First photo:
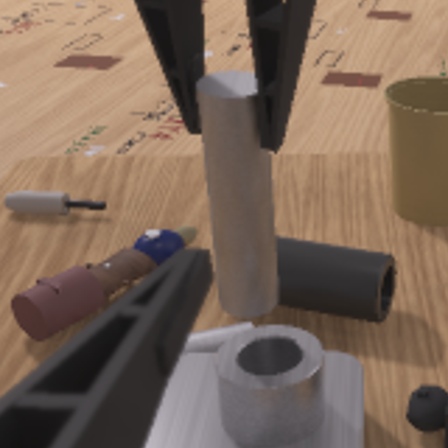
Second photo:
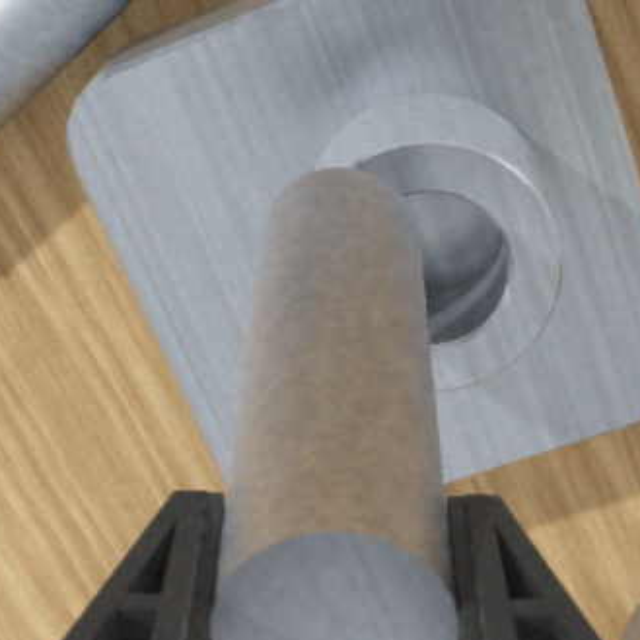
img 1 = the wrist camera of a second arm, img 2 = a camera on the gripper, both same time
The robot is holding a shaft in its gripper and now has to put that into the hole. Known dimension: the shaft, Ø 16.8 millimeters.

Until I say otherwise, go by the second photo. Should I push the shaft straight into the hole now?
No. Tilt the shaft's tail end 2° to the left and 4° toward the viewer, pivoting on its leading end. Move the shaft 9.9 mm to the right and 7.0 mm away from the viewer. Then push it straight in.
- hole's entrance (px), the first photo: (269, 354)
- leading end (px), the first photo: (249, 299)
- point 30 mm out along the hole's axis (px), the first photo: (263, 263)
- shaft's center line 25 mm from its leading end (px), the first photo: (243, 225)
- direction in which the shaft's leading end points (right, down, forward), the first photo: [-0.06, 0.84, 0.54]
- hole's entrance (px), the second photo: (428, 272)
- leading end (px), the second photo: (339, 243)
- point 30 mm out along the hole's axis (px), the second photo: (430, 380)
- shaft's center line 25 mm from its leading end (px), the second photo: (338, 353)
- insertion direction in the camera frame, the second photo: [0.05, -0.46, 0.88]
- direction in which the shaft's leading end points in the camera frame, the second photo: [0.01, -0.53, 0.85]
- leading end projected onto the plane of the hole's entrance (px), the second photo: (344, 208)
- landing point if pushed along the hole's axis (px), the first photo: (252, 333)
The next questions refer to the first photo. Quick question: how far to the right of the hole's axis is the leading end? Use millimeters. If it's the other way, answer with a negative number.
-4.6
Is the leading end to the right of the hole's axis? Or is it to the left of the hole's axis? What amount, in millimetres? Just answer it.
4.6 mm left
